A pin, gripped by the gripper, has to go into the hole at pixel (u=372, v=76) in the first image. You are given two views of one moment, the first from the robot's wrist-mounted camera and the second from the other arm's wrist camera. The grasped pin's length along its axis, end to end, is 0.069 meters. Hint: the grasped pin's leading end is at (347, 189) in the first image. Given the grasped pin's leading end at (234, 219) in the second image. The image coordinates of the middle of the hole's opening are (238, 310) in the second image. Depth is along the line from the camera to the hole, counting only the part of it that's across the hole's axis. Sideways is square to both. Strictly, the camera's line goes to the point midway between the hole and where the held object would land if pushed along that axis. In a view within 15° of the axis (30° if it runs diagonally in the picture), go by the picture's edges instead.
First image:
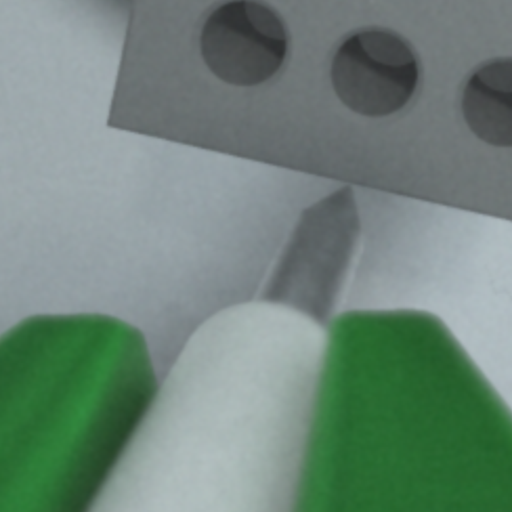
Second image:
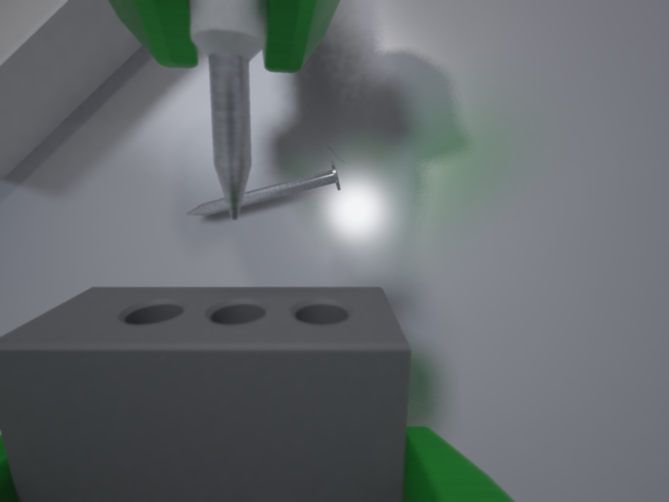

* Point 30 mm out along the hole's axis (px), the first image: (298, 237)
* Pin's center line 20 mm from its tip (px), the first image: (280, 344)
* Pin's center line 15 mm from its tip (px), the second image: (230, 112)
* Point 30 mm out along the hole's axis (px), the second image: (224, 83)
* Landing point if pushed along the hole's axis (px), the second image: (239, 297)
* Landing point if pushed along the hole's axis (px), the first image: (371, 130)
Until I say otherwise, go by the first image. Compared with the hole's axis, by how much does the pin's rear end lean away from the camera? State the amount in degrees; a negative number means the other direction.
1
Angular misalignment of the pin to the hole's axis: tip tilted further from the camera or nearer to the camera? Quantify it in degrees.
1° nearer
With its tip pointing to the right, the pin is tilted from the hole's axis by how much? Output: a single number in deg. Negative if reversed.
1
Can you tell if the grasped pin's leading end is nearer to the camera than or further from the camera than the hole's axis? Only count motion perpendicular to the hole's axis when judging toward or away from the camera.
Further
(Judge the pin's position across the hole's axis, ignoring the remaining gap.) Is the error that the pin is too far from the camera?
Yes
